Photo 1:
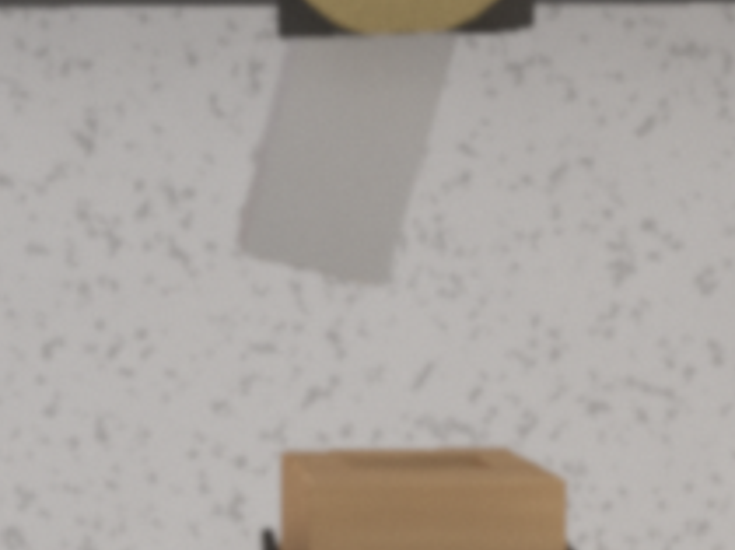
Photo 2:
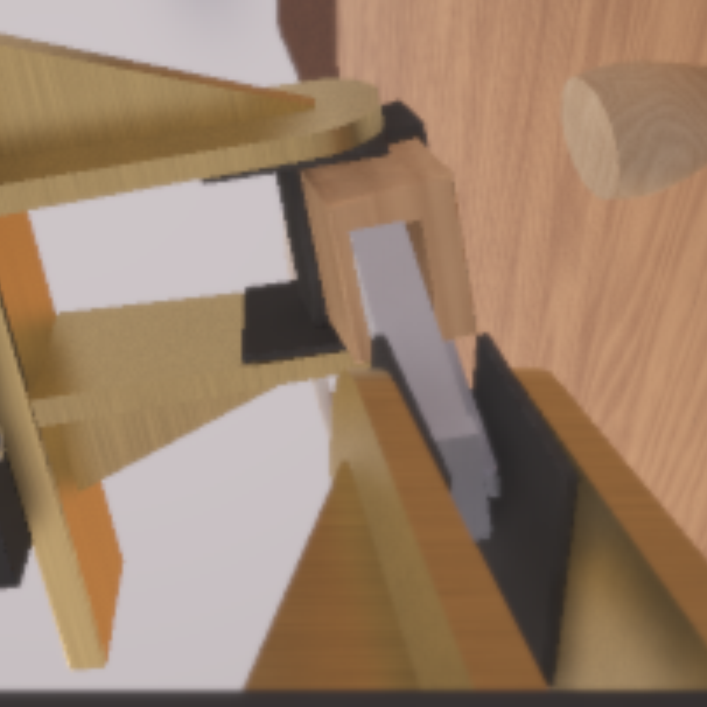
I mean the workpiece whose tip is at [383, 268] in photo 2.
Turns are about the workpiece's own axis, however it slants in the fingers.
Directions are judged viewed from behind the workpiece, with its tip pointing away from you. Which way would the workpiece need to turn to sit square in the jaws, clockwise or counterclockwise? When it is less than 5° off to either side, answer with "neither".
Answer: Clockwise

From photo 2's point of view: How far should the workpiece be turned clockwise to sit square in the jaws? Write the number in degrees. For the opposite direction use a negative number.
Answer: +14

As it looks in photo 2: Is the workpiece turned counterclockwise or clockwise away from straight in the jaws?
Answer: Counterclockwise

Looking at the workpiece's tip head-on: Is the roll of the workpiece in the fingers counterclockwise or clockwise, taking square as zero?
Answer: Clockwise
